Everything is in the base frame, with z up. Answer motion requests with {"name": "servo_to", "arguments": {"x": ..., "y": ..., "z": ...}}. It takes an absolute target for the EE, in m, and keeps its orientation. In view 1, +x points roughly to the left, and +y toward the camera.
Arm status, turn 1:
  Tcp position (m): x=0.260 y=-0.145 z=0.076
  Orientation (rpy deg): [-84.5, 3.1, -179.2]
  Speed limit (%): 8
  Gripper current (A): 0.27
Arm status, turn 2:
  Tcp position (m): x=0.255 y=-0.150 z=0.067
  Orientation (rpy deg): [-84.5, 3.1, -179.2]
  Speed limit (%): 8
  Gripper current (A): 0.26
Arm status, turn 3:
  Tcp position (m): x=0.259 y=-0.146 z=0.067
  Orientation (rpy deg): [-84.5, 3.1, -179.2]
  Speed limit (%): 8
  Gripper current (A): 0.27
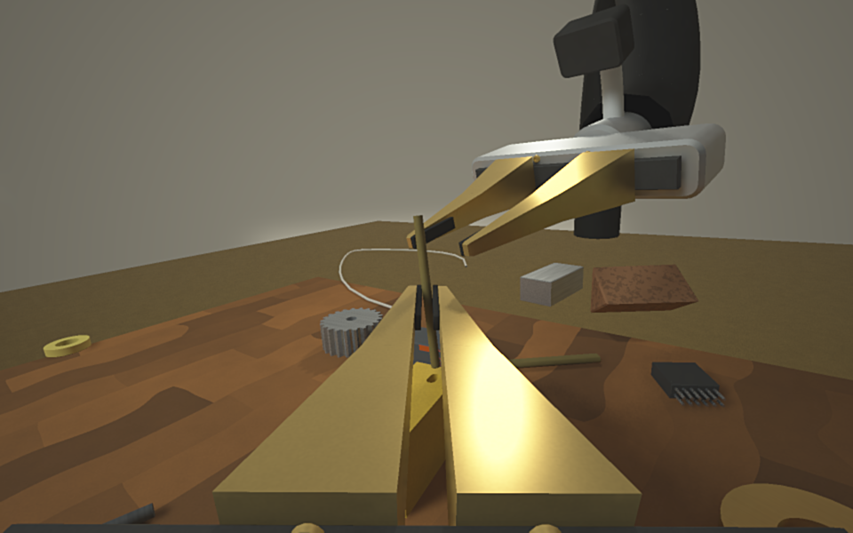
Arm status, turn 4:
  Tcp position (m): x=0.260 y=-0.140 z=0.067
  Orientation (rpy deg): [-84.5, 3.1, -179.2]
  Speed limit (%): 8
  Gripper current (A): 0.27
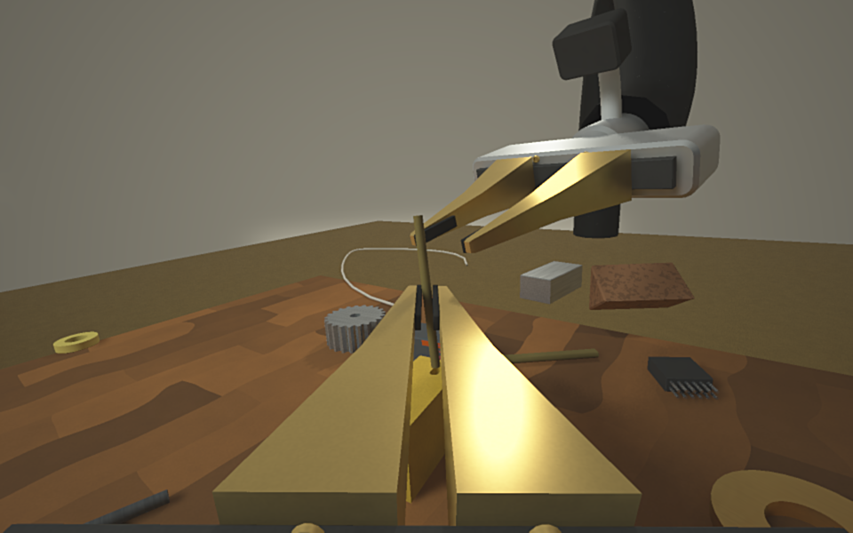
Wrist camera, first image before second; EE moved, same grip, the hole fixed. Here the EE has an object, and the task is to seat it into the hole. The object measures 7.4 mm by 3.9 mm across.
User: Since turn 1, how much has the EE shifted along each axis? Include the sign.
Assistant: x=0.000 y=0.005 z=-0.009

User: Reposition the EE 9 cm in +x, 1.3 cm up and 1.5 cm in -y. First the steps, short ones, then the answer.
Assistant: Now at x=0.260 y=-0.140 z=0.067
Move by x=0.090 y=-0.015 z=0.013
x: 0.260 + 0.090 = 0.350
y: -0.140 - 0.015 = -0.155
z: 0.067 + 0.013 = 0.080
Final answer: {"name": "servo_to", "arguments": {"x": 0.350, "y": -0.155, "z": 0.080}}
